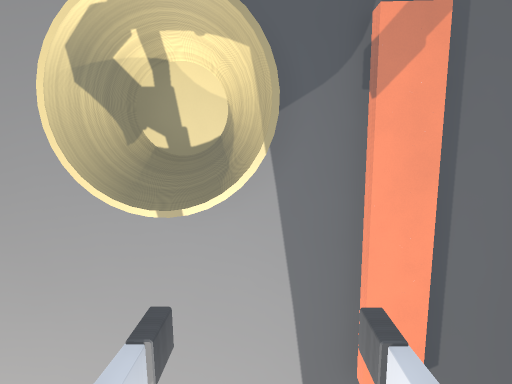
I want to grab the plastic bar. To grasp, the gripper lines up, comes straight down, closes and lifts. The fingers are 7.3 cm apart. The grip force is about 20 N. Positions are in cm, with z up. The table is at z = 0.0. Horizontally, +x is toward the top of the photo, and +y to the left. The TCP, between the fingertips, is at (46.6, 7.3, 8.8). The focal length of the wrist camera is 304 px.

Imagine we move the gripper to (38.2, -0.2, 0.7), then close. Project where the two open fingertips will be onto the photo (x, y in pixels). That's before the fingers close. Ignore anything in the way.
(320, 371) and (426, 372)

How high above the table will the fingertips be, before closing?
0.7 cm

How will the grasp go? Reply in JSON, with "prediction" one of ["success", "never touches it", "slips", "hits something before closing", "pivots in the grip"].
{"prediction": "success"}
